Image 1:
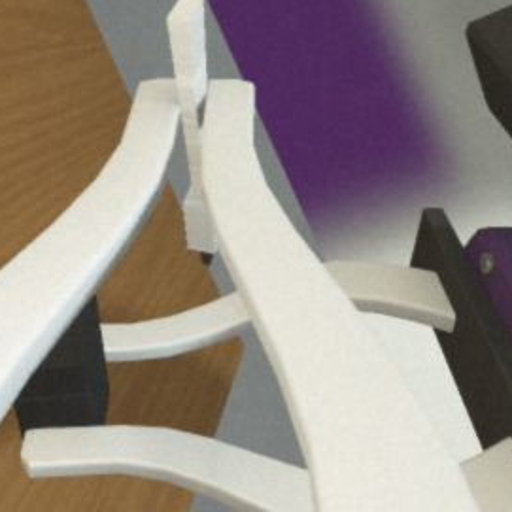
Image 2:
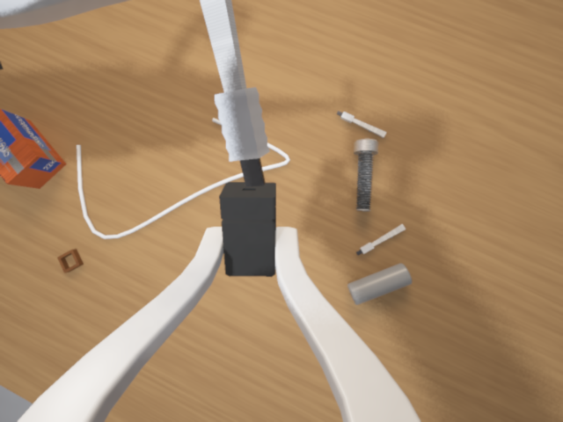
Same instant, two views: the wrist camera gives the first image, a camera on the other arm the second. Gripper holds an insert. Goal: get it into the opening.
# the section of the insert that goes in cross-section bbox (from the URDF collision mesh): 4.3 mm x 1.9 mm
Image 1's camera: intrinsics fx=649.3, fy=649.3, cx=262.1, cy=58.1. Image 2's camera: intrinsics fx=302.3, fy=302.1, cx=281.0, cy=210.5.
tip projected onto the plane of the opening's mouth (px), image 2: [257, 233]
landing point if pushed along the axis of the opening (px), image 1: [210, 300]
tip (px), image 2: [256, 185]
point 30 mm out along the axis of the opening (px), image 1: [30, 205]
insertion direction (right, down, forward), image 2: [-0.01, 0.92, 0.40]
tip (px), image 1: [208, 256]
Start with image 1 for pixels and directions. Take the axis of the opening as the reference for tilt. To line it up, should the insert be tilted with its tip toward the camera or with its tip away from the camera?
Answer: Tilt it 10° with its tip toward the camera.
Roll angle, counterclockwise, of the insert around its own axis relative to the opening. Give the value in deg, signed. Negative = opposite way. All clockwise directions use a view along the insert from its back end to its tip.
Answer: -20
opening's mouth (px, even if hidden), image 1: [53, 330]
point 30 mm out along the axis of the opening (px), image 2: [245, 86]
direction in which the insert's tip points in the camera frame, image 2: [0.18, 0.92, 0.36]
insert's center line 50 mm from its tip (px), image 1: [189, 48]
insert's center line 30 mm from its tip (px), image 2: [220, 22]
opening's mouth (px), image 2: [249, 189]
